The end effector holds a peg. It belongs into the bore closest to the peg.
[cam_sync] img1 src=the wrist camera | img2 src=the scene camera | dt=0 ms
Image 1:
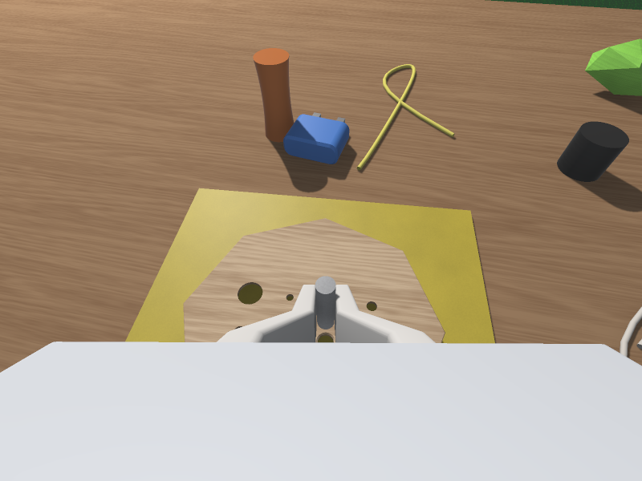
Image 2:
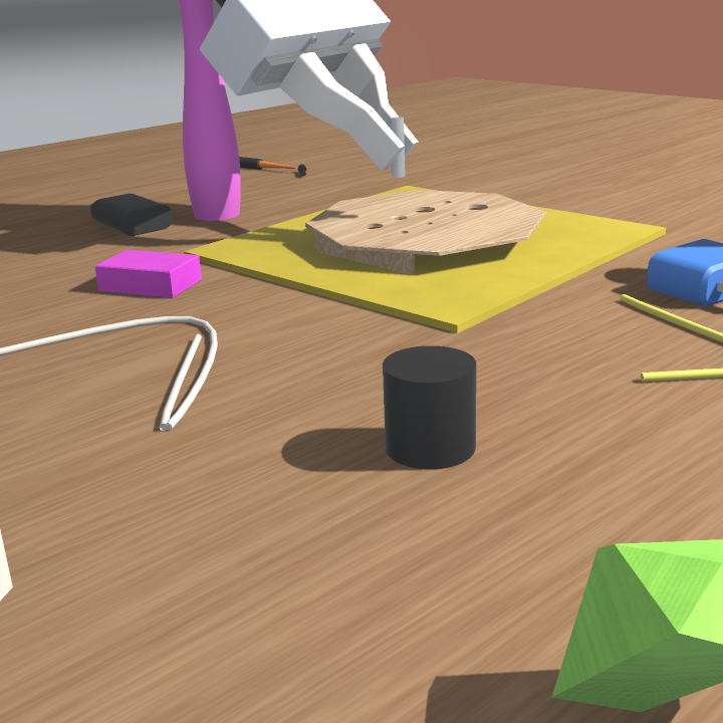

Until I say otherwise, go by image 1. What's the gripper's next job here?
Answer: It's lined up and straight, so guide it straight in.
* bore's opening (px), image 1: (325, 341)
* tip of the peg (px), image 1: (325, 321)
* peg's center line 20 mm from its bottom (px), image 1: (325, 300)
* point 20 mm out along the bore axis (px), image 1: (325, 325)
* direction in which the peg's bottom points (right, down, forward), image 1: [0.01, 0.60, 0.80]
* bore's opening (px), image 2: (399, 217)
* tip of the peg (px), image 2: (398, 176)
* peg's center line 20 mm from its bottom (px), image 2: (397, 140)
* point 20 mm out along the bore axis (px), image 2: (398, 182)
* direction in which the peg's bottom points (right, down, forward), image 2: [0.04, 0.92, 0.39]
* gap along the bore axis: 24 mm
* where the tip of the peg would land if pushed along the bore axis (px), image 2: (399, 217)
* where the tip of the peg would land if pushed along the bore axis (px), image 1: (325, 341)
